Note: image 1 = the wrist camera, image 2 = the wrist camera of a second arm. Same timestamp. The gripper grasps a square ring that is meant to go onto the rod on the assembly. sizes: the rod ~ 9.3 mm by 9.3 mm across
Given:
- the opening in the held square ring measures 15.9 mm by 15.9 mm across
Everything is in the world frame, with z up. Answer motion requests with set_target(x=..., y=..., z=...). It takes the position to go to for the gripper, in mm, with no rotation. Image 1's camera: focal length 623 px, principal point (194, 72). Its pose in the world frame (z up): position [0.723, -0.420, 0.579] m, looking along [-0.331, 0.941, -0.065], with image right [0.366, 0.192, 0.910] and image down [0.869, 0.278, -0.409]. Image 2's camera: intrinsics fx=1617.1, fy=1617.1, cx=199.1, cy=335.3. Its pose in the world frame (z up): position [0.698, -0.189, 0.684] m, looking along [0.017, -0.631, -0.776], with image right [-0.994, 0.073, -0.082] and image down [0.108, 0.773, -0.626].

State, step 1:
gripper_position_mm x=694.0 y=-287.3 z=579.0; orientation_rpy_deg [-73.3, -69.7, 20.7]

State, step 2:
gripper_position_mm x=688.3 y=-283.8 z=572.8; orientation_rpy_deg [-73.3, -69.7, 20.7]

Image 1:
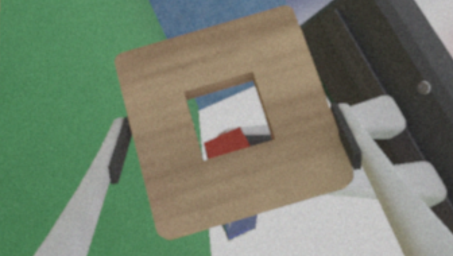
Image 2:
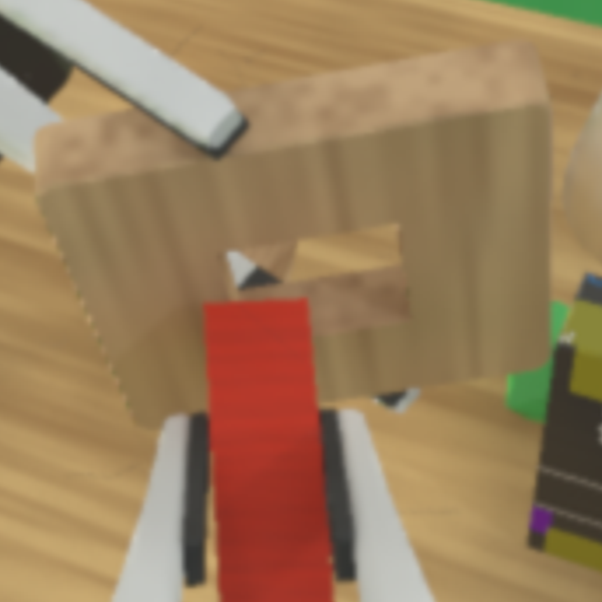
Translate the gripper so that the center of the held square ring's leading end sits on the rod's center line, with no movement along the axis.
set_target(x=694.1, y=-284.4, z=570.6)
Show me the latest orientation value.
[-73.3, -69.7, 20.7]
